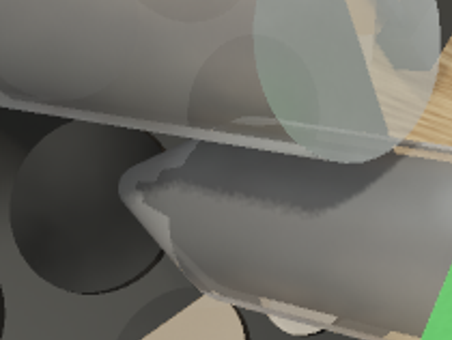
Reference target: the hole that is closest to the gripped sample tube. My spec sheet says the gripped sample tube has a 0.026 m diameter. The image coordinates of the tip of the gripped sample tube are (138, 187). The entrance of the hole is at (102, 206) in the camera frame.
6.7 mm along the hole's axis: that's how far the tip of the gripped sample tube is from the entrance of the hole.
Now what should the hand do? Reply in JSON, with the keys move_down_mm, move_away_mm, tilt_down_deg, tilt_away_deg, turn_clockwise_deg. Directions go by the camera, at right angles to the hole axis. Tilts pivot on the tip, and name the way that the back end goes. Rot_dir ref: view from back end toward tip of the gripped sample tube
{"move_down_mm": 3.9, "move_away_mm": -0.3, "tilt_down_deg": 0, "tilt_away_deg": -2, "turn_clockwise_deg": 0}

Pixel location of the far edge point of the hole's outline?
(179, 221)

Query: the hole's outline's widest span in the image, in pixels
180

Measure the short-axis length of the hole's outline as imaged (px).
168

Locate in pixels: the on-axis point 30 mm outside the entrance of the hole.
(238, 236)

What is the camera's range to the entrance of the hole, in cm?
18.2 cm

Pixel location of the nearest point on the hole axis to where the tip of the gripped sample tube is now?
(130, 212)

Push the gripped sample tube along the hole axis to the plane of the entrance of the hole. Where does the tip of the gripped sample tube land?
(110, 181)

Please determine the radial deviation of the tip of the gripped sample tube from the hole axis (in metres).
0.0039

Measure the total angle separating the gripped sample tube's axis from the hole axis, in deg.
2
